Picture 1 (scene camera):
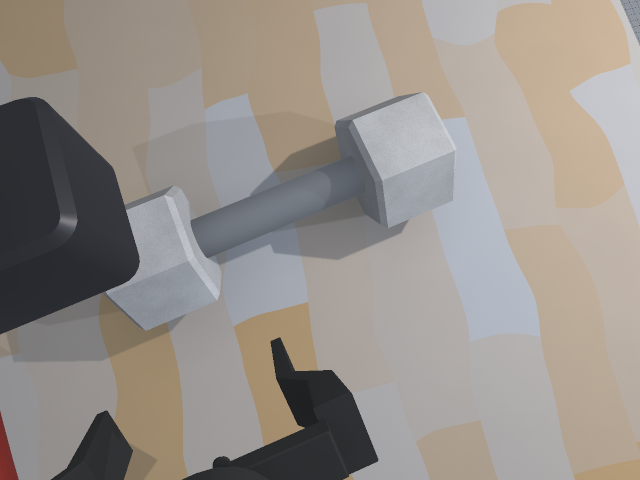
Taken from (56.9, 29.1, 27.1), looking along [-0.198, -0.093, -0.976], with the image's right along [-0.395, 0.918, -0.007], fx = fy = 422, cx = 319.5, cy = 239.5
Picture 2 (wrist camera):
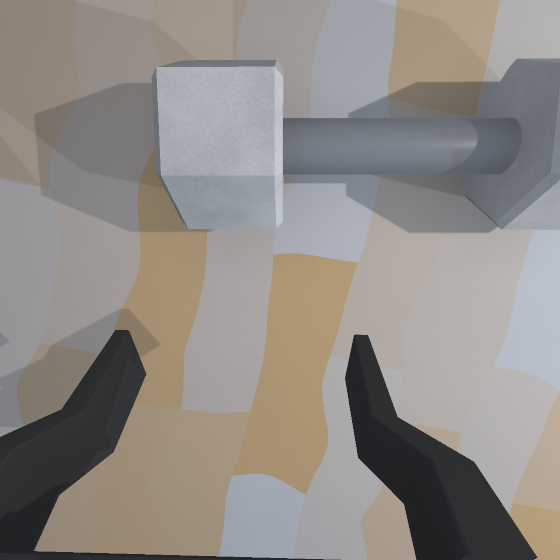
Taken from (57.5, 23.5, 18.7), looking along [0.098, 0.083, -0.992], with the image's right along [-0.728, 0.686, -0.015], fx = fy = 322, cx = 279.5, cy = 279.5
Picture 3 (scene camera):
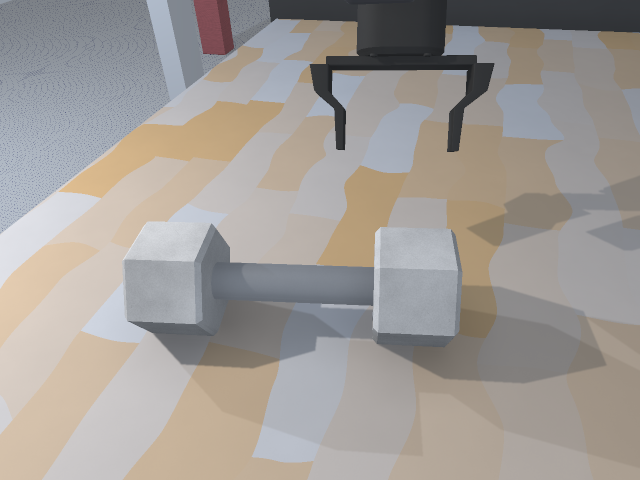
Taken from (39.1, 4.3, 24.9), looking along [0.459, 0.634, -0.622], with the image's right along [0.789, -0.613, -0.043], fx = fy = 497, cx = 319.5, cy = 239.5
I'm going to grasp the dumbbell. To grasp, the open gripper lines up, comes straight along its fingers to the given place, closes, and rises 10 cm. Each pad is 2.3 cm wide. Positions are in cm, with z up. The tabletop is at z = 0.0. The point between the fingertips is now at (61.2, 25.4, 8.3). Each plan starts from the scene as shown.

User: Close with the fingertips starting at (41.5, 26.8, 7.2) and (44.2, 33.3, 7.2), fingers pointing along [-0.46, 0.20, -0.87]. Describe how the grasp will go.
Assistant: The fingers miss it, and close on air.

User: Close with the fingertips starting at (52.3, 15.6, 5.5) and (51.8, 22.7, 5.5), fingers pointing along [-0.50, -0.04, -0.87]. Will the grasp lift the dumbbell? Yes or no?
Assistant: No

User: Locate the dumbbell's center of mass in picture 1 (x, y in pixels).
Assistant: (279, 206)
